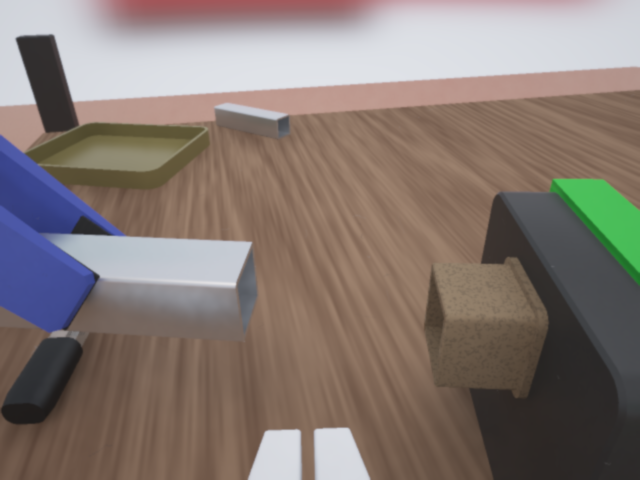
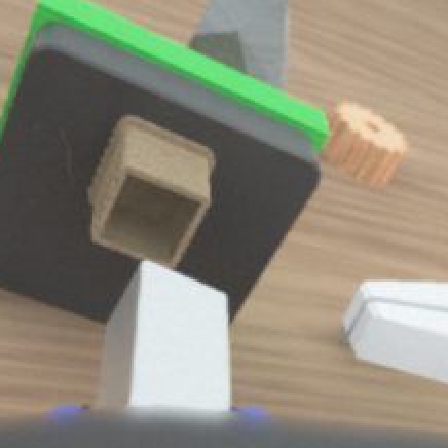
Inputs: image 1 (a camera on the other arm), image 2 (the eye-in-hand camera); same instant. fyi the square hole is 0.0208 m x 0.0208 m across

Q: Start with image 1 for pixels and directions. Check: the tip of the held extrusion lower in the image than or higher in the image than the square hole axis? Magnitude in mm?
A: 7 mm higher
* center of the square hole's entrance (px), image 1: (433, 322)
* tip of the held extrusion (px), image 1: (248, 290)
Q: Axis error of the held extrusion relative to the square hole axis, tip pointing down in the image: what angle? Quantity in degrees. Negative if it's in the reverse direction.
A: +1.4
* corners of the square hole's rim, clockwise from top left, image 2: (127, 172), (202, 202), (169, 264), (98, 237)
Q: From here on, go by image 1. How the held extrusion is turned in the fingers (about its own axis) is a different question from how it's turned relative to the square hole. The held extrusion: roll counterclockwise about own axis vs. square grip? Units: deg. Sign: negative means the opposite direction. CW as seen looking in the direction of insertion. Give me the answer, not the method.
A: -25.5
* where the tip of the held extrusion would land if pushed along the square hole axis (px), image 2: (166, 191)
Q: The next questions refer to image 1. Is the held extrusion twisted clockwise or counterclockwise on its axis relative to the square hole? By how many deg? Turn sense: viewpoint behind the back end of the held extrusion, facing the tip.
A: 2.4 deg clockwise
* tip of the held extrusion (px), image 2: (165, 312)
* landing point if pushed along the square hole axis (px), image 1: (437, 296)
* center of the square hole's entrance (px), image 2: (149, 220)
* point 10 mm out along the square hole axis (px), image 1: (396, 321)
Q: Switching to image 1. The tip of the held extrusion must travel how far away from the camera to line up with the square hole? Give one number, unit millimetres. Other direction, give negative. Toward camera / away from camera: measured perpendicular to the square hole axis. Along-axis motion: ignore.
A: +7
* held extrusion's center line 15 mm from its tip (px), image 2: (163, 357)
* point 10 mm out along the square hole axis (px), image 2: (148, 241)
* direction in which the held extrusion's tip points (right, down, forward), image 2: [0.01, -0.69, 0.73]
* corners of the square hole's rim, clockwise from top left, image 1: (432, 270), (444, 317), (434, 378), (424, 326)
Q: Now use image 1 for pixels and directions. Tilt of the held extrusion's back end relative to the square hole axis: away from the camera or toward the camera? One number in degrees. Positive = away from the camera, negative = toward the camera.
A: +1.1
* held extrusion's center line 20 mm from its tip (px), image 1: (176, 287)
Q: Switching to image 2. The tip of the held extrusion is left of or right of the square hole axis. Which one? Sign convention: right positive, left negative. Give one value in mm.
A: +4
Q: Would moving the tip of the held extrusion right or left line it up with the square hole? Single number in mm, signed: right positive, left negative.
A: -4
